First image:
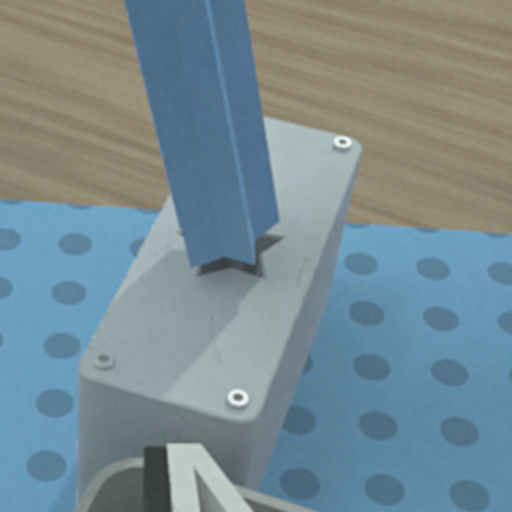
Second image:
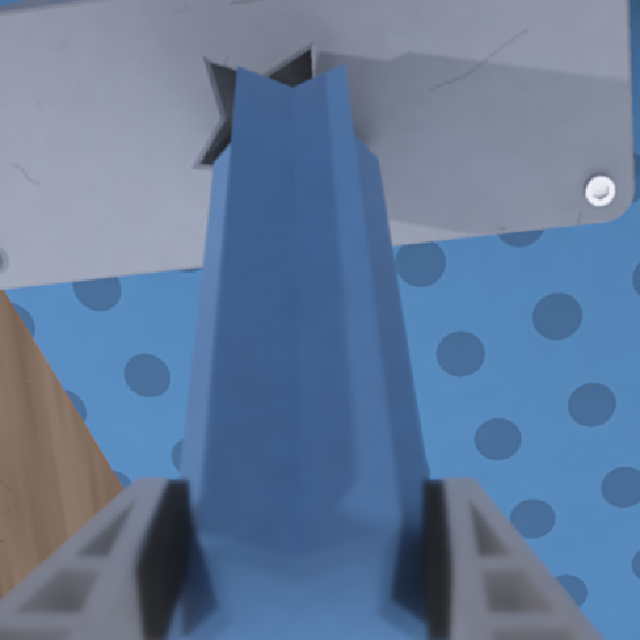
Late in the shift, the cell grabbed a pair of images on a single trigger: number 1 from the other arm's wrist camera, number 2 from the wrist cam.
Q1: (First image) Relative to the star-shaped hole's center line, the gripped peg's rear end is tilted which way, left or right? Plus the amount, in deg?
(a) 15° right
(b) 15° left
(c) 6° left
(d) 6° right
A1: b

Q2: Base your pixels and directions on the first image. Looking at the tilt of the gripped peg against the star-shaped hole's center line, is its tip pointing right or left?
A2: Right

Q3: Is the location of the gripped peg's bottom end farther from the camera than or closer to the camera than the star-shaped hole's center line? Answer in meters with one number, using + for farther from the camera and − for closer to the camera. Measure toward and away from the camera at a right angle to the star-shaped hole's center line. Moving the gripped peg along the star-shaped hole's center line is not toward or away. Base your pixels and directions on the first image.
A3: -0.0043

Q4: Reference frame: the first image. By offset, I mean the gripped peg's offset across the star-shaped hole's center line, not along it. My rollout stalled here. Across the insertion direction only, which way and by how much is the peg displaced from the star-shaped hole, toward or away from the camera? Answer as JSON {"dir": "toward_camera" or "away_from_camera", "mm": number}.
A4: {"dir": "toward_camera", "mm": 4.3}

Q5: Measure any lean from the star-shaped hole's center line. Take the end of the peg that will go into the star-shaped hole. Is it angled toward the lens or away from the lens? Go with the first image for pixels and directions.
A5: Away from the lens

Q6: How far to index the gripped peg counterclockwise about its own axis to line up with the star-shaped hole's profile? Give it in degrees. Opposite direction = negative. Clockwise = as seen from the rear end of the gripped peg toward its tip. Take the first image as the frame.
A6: 7

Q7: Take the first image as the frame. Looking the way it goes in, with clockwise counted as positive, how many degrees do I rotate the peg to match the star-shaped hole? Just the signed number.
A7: -7

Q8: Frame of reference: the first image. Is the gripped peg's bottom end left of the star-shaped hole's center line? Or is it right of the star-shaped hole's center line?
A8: Left

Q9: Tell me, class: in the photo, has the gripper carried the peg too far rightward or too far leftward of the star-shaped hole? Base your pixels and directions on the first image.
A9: It has carried it too far leftward.
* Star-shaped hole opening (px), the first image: x=230, y=246
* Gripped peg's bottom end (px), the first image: x=228, y=239
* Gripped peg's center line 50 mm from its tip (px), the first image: x=192, y=65
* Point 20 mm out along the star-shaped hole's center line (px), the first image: x=239, y=181
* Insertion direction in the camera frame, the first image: [-0.03, 0.65, 0.76]
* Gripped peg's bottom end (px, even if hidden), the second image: x=295, y=132
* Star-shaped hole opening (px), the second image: x=272, y=128
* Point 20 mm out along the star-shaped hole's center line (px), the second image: x=250, y=154
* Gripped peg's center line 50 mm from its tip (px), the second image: x=299, y=306
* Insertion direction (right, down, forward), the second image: [0.06, -0.45, 0.89]
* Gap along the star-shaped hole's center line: 0.0055 m
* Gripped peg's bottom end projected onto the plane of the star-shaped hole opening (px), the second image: x=299, y=125
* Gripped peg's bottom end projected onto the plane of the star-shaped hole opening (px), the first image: x=225, y=256
